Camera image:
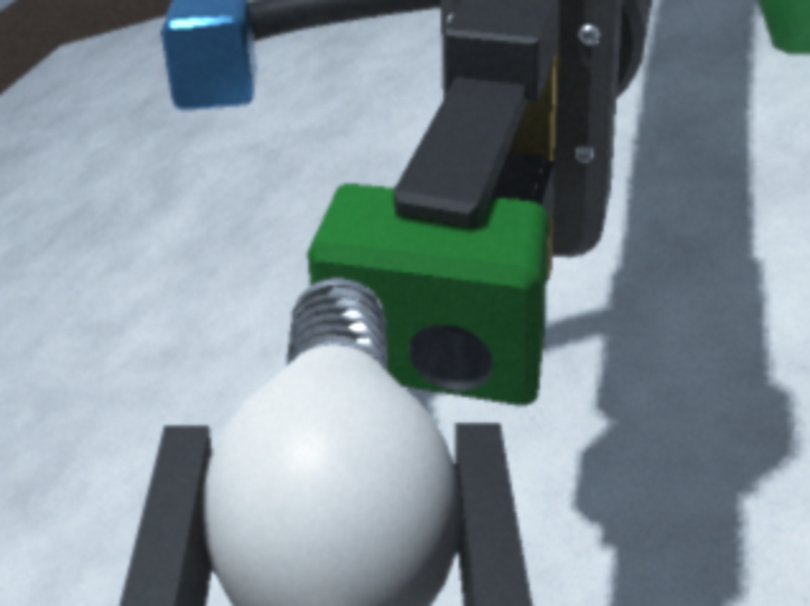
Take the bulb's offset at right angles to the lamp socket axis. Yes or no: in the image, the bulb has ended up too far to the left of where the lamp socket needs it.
Yes
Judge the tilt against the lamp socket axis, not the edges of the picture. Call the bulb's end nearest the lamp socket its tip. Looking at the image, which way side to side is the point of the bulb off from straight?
Left
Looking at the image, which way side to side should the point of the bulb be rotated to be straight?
Right
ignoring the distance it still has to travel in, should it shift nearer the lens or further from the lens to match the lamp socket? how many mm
further from the lens, 21.9 mm
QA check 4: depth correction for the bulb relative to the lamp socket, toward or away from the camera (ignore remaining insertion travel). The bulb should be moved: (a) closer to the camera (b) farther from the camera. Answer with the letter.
b
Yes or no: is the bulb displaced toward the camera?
Yes
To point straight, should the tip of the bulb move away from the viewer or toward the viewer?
toward
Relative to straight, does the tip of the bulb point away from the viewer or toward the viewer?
away
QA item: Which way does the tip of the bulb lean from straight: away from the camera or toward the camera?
The tip leans 5° away from the camera.
